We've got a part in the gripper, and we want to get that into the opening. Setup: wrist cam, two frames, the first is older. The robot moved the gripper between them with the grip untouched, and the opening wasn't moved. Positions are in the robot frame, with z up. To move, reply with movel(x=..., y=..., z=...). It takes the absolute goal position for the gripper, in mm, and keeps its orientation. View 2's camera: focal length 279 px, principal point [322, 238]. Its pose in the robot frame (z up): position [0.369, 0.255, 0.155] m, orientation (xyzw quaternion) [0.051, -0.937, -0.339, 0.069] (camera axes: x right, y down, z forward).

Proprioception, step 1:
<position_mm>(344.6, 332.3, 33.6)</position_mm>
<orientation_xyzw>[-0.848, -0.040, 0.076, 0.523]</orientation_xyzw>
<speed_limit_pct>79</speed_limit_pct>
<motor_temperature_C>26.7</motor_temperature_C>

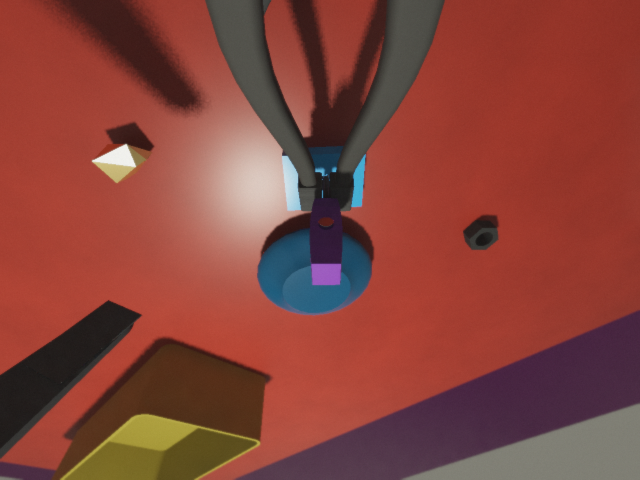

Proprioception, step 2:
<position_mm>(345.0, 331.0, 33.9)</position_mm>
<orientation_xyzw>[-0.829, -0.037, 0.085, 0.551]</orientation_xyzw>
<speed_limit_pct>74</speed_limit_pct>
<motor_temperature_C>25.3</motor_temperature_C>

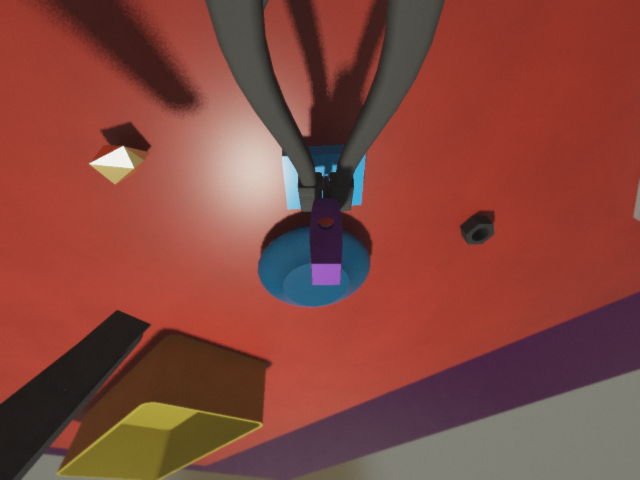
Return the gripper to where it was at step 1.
movel(x=344.6, y=332.3, z=33.6)

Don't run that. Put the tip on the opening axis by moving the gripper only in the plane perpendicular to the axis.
movel(x=344.7, y=332.1, z=33.9)
